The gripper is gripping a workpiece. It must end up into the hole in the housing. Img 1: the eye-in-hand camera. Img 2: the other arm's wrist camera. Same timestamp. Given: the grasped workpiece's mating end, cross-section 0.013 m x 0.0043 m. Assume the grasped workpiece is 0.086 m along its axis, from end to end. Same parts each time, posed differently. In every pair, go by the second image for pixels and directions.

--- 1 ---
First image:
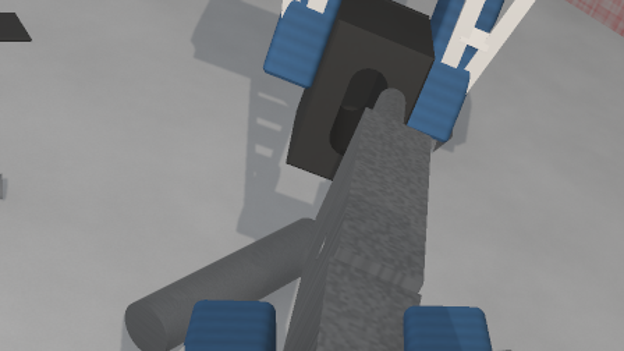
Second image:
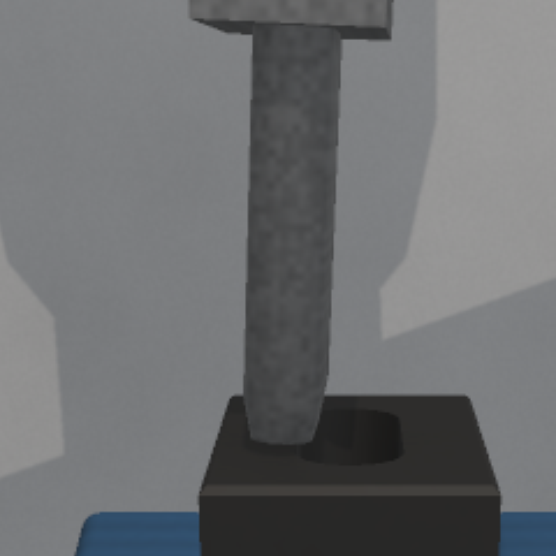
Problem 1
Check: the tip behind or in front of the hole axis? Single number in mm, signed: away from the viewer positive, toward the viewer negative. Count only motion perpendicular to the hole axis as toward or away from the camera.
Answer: -0.4
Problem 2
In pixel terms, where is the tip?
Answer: (286, 427)
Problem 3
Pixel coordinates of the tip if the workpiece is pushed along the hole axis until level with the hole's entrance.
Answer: (286, 436)

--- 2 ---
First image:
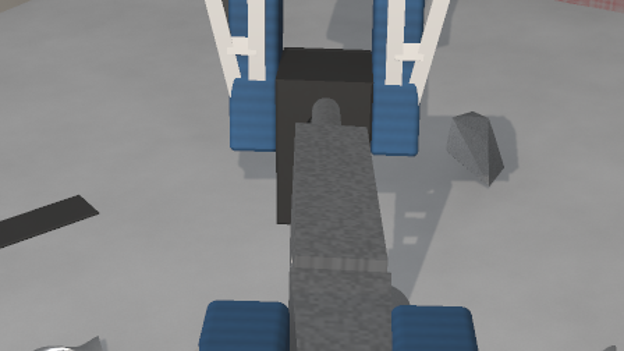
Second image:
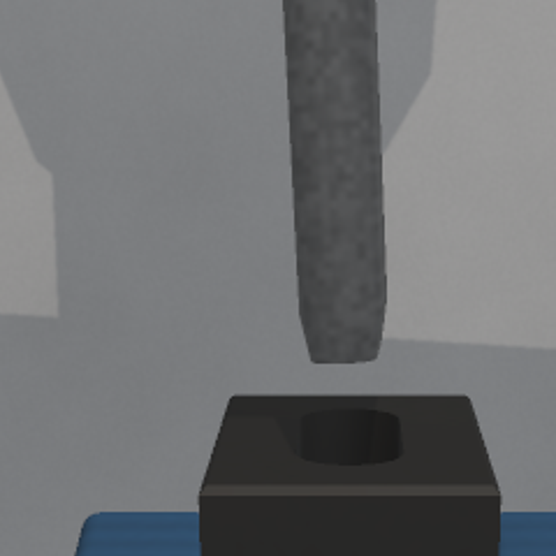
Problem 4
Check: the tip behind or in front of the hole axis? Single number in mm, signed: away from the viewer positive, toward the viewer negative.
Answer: -5.6
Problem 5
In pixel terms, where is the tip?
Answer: (347, 352)
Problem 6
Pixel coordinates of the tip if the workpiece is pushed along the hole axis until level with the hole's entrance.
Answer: (347, 457)

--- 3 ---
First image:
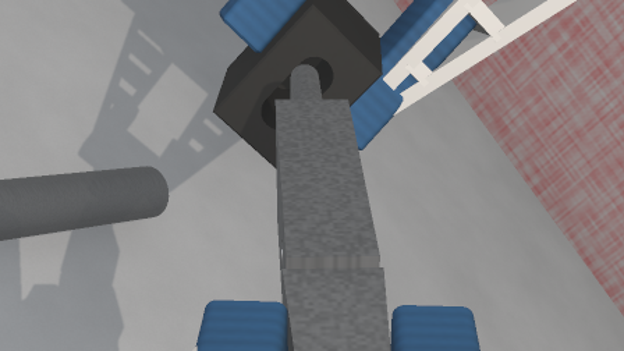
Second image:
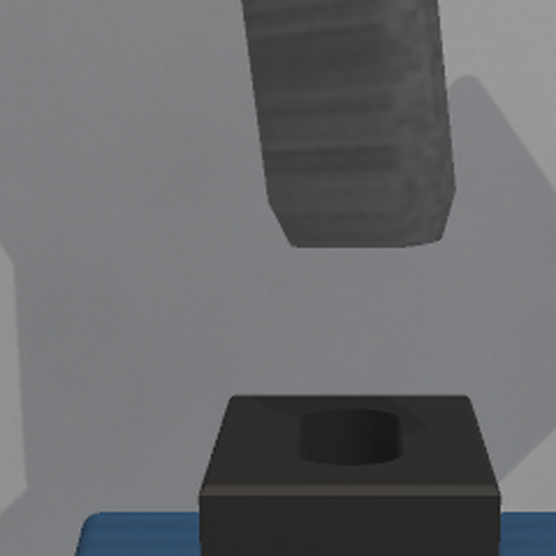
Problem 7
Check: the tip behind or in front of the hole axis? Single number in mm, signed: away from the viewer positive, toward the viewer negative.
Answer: -3.2
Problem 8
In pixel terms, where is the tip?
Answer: (364, 242)
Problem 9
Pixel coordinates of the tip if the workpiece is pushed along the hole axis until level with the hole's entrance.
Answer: (363, 447)

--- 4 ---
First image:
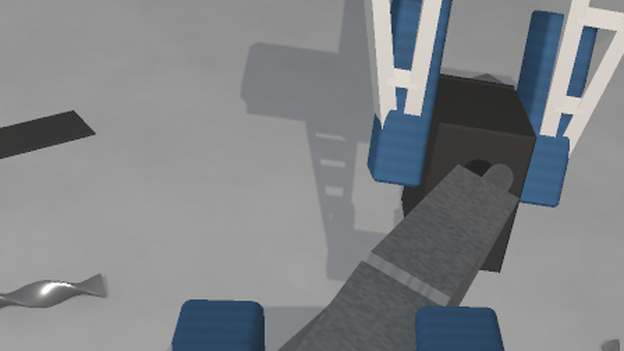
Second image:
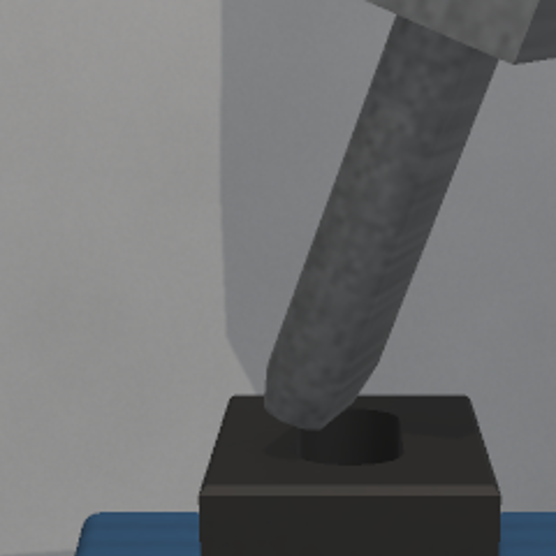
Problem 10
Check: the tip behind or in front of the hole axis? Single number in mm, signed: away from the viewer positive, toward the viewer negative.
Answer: -2.3
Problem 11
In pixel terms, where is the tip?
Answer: (310, 402)
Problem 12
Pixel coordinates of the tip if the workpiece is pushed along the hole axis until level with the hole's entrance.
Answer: (310, 444)

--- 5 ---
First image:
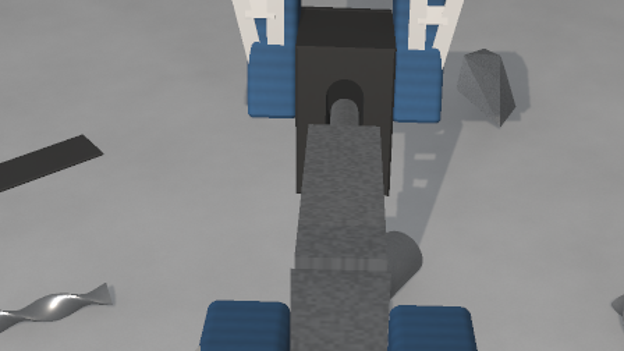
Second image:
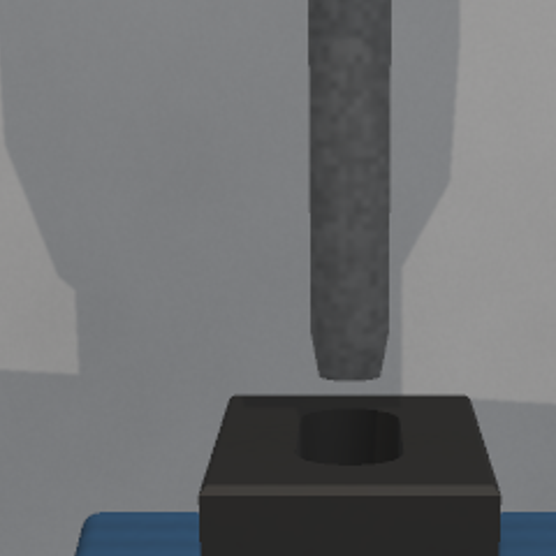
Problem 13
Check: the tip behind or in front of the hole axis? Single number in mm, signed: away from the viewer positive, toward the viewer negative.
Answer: 0.0
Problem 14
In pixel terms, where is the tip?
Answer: (349, 363)
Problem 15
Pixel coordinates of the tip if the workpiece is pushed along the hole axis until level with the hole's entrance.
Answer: (349, 435)
